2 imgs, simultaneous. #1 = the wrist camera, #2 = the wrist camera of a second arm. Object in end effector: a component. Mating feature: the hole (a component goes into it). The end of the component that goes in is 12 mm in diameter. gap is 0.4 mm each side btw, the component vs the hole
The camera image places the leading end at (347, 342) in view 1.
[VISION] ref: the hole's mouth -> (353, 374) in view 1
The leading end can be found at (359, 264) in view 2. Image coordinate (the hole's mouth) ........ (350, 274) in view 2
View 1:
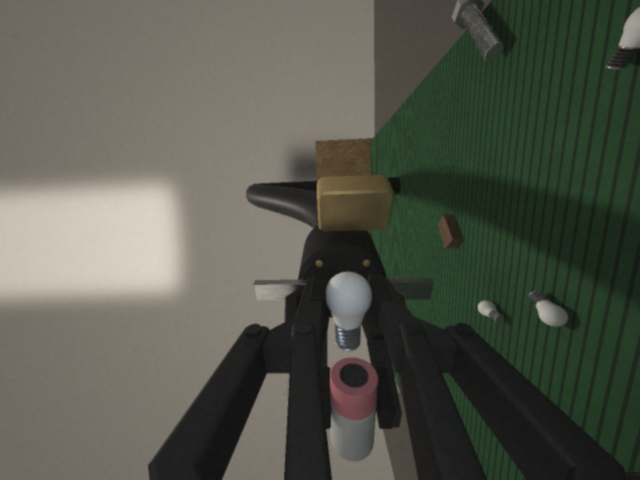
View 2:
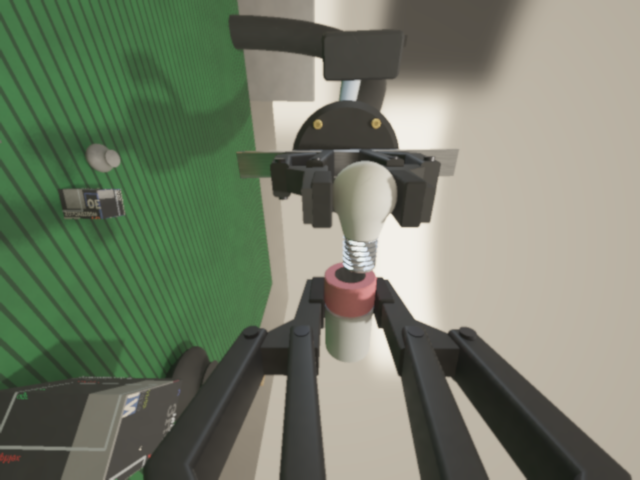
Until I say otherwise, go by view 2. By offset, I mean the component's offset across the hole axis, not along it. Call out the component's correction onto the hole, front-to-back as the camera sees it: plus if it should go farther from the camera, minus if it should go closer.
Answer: +8.4 mm
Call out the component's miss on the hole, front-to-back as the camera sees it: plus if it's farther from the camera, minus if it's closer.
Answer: -8.4 mm
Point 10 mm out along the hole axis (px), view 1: (354, 356)
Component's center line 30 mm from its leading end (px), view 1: (348, 284)
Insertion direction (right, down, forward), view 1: [0.02, 0.95, 0.31]
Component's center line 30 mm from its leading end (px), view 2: (364, 178)
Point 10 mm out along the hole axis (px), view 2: (351, 252)
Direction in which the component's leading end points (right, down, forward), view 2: [0.01, 0.90, 0.43]
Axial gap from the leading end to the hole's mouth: 9.7 mm
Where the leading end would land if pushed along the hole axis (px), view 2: (357, 287)
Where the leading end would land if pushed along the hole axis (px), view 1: (347, 359)
